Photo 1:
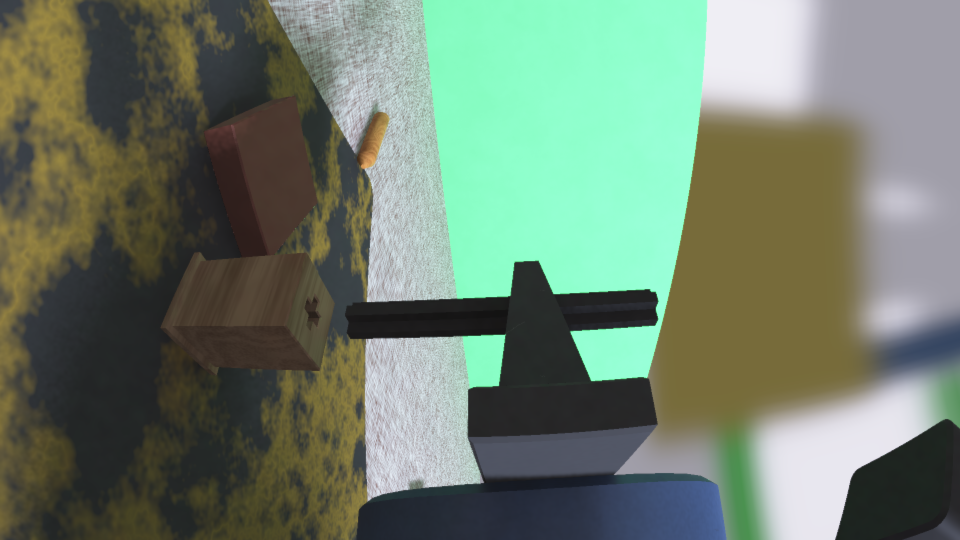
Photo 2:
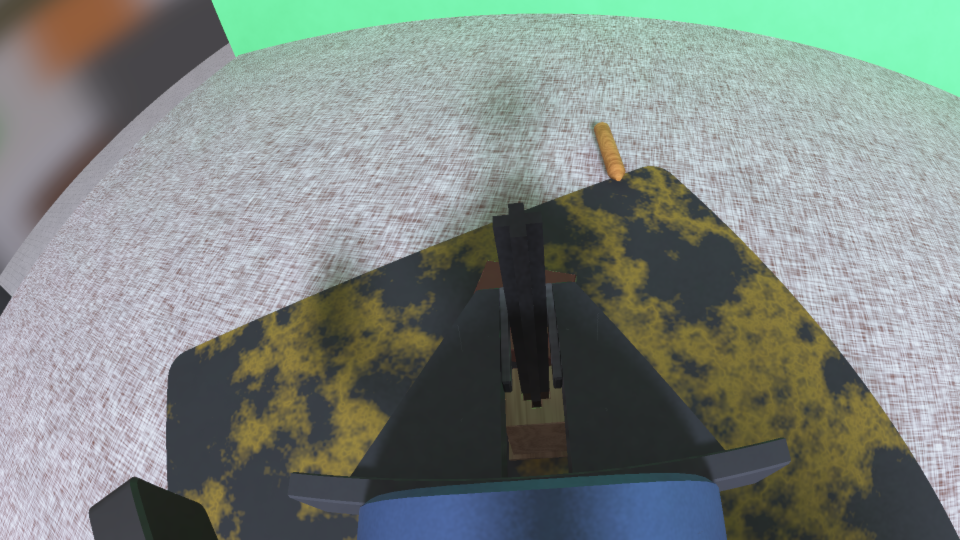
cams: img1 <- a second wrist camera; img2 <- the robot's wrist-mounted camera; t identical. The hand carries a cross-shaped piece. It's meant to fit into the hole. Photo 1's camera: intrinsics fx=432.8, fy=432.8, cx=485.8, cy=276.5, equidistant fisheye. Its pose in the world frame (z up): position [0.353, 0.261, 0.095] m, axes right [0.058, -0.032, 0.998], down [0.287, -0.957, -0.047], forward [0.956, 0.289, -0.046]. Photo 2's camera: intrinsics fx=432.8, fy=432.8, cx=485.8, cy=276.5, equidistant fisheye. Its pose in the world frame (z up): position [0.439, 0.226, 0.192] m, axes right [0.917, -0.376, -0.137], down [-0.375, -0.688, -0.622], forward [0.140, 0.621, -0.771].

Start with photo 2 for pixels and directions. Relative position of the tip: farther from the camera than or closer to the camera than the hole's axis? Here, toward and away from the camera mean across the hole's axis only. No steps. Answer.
closer
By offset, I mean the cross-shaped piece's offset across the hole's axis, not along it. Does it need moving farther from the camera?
Yes.
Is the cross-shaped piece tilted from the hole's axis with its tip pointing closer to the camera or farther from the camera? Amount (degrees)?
0 deg
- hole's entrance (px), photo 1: (313, 313)
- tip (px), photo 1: (351, 320)
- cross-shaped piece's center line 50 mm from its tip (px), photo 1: (541, 313)
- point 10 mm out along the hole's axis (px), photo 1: (345, 312)
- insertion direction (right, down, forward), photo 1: [-1.00, 0.05, 0.05]
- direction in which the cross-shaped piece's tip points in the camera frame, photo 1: [-1.00, 0.05, 0.05]
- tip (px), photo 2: (535, 388)
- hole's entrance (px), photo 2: (536, 394)
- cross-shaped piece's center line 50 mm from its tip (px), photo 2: (526, 306)
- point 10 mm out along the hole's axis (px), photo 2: (534, 383)
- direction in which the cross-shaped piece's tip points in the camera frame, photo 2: [0.14, 0.62, 0.77]
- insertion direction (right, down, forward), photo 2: [0.14, 0.62, 0.77]
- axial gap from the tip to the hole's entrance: 12.1 mm
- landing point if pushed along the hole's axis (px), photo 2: (536, 401)
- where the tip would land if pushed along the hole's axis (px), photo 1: (311, 321)
